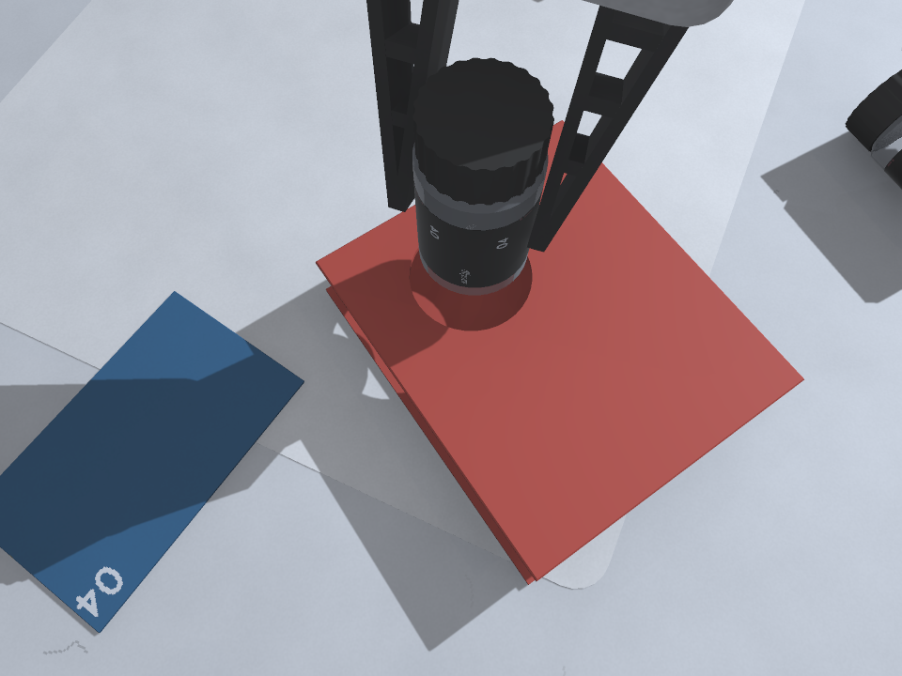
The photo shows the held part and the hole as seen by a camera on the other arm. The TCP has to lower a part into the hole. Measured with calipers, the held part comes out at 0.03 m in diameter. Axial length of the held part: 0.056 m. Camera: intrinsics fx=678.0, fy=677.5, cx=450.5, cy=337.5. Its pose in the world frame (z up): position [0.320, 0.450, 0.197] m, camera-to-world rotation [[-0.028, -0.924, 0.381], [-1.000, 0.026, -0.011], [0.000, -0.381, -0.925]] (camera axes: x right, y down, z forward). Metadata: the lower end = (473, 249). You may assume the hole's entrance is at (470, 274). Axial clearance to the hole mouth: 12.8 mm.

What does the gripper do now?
It's lined up and straight, so push it straight in.
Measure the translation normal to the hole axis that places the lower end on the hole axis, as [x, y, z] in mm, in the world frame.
[-0.9, 0.4, 0.0]
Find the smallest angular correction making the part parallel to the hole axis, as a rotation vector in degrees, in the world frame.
[0, 0, 0]
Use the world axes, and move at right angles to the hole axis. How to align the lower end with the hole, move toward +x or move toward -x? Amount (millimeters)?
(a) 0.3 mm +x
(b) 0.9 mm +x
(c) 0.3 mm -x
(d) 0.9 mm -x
d
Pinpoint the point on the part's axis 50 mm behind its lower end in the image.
(482, 130)
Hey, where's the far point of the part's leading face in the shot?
(475, 210)
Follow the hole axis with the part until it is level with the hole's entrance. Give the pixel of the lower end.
(471, 271)
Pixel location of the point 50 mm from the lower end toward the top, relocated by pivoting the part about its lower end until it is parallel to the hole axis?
(480, 129)
